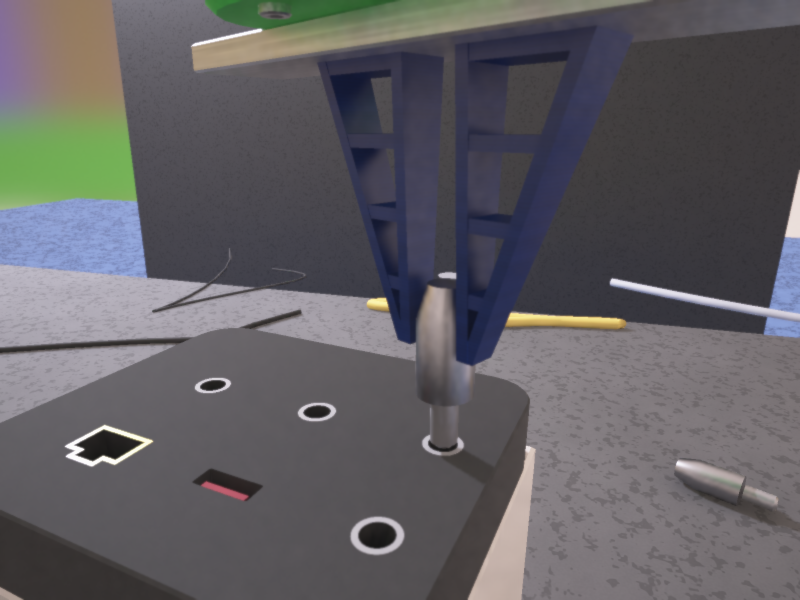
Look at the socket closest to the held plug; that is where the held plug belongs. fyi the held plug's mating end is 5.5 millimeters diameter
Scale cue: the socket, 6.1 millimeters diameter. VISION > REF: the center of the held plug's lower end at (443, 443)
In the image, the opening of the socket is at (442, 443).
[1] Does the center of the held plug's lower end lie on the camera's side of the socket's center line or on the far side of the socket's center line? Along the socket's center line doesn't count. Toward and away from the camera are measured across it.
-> Camera's side

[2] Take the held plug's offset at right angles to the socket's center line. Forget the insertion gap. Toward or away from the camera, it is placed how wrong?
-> Too much toward the camera

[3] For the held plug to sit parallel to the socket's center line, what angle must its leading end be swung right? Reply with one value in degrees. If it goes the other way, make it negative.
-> -1

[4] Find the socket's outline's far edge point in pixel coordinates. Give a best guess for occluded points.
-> (443, 435)

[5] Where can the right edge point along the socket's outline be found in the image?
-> (458, 444)

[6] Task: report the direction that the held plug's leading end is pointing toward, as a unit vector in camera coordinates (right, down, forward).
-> [0.00, 0.96, 0.29]

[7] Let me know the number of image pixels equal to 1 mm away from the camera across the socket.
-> 2.7

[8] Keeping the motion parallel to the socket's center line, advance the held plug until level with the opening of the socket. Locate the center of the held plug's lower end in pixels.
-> (443, 448)
